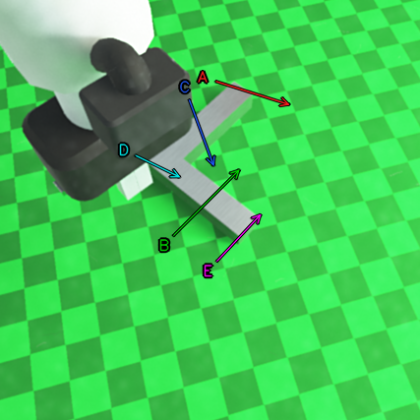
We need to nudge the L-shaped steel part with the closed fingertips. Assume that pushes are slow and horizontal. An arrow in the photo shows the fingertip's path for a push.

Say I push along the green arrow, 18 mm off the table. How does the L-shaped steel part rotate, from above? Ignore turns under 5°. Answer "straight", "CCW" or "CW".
CCW
